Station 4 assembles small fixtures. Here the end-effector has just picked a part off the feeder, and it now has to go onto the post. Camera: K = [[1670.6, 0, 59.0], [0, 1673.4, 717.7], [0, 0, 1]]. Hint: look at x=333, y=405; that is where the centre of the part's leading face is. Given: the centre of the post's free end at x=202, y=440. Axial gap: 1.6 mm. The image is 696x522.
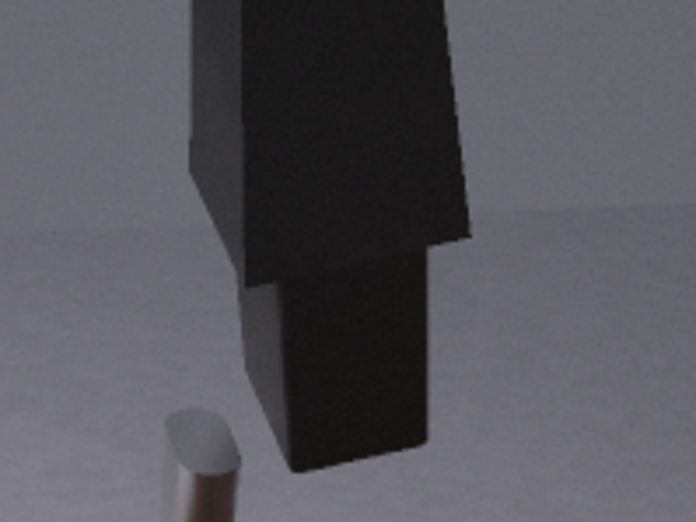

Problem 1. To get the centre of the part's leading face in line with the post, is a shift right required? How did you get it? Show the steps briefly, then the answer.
Leading end at x=333, y=405, post at x=202, y=440
Gap along the axis ≈ 1.6 mm
Pushed straight on, it lands at x=330, y=424
Its miss has a component of 125.7 px right
Scale that way ≈ 13.31 px/mm
Offset = 125.7 / 13.31 = 9.4 mm
=> No

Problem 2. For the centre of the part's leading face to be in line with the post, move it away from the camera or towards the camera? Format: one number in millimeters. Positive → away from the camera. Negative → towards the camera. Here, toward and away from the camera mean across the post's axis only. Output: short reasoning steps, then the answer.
Leading end at x=333, y=405, post at x=202, y=440
Gap along the axis ≈ 1.6 mm
Pushed straight on, it lands at x=330, y=424
Its miss has a component of 27.7 px away from the camera
Scale that way ≈ 6.94 px/mm
Offset = 27.7 / 6.94 = 4.0 mm
=> -4.0

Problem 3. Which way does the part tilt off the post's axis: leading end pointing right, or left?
Right

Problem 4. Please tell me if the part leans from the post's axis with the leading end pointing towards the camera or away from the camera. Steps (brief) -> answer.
If it were straight, the part would be seen about 60° from end-on
It's seen about 55° from end-on
Its tail end leans 60 - 55 = 5° towards the camera, so its leading end points away from the camera
=> Away
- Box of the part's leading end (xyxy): [243, 338, 431, 478]
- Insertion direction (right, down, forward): [-0.02, 0.75, 0.66]
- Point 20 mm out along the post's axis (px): x=223, y=182
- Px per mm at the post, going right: 13.4
